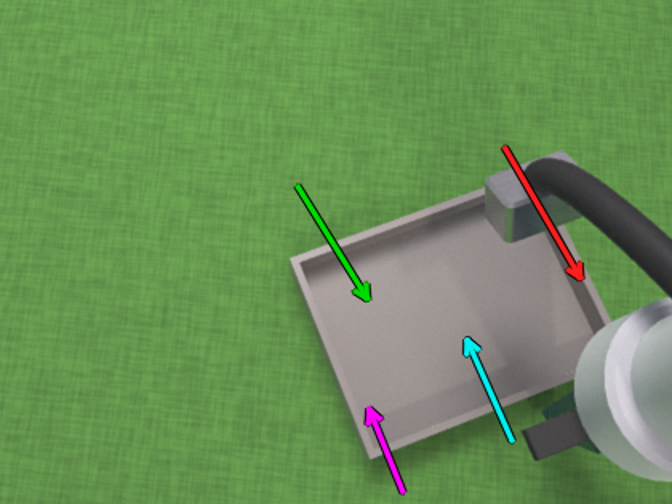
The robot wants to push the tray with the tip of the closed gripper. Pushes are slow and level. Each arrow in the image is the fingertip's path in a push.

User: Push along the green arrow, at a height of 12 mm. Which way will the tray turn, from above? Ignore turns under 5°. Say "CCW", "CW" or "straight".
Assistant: CCW

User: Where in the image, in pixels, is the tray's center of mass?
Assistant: [450, 313]

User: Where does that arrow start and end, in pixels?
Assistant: From [297, 186] to [367, 298]
